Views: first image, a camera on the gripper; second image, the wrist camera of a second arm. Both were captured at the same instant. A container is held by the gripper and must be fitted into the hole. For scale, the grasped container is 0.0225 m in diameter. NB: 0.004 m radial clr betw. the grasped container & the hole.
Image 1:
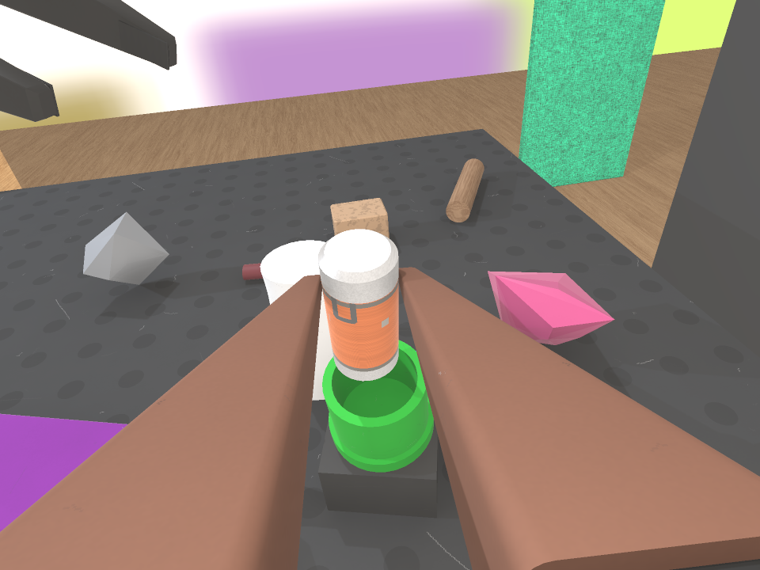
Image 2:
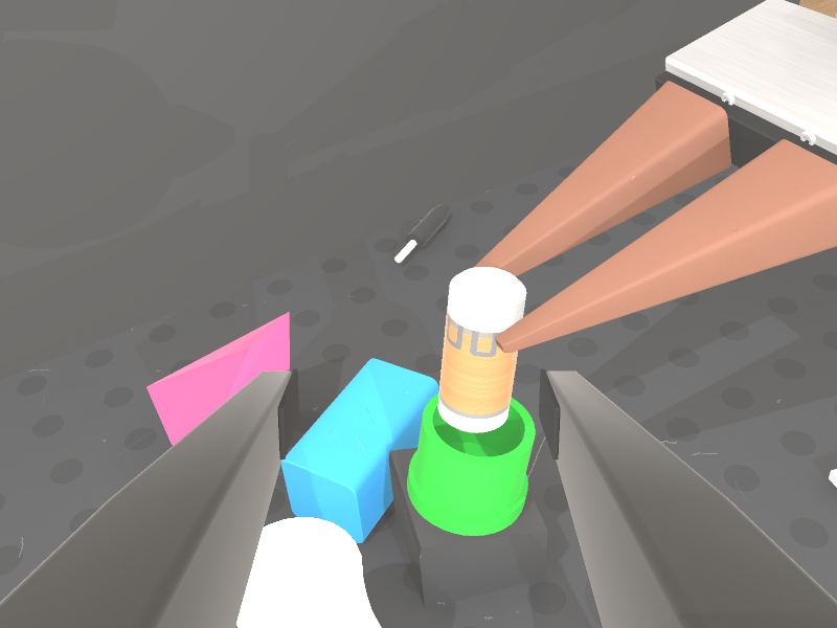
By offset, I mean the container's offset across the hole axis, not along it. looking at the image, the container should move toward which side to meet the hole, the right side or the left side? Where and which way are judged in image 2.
the right side
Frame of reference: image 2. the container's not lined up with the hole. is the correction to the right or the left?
to the right
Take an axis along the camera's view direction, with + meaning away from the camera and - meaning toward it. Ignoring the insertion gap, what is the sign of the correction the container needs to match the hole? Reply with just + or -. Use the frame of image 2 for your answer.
+
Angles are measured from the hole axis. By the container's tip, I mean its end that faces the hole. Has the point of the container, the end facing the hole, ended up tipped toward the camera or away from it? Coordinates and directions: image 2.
Toward the camera
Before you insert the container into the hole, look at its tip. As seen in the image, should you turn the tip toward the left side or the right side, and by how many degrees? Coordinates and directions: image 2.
The left side, 2.9 degrees
